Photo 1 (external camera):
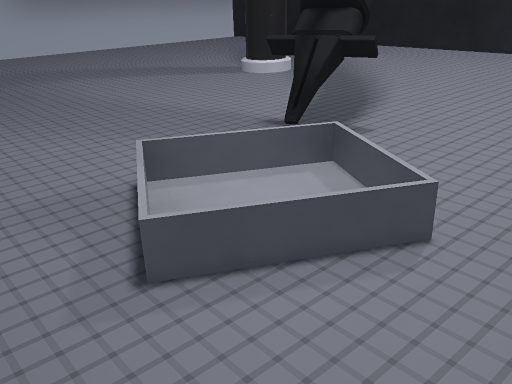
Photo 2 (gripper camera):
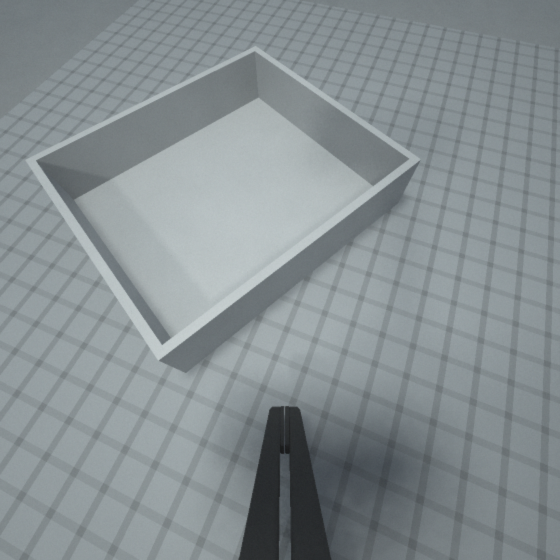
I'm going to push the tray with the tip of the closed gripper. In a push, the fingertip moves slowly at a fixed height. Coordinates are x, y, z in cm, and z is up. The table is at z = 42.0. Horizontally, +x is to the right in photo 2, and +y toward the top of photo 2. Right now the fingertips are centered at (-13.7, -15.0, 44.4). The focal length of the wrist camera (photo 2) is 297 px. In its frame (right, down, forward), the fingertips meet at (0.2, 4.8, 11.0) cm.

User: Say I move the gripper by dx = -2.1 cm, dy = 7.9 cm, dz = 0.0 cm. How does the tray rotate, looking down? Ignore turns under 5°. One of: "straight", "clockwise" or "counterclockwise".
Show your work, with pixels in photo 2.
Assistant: The push goes from (284, 409) to (241, 232).
In photo 2, it goes mostly up.
The center of mass is at (228, 191). Projected to the push's height, it's at (223, 173).
The push's line passes through the center of mass.
Pushing up, through the center of mass, slides it with almost no turn.
Answer: straight

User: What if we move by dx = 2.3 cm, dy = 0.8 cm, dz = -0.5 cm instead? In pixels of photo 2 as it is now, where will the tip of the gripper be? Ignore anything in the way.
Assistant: (343, 386)

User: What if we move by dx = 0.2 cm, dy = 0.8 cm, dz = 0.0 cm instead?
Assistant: (291, 385)

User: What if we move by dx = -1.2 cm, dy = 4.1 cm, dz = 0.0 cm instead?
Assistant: (256, 305)
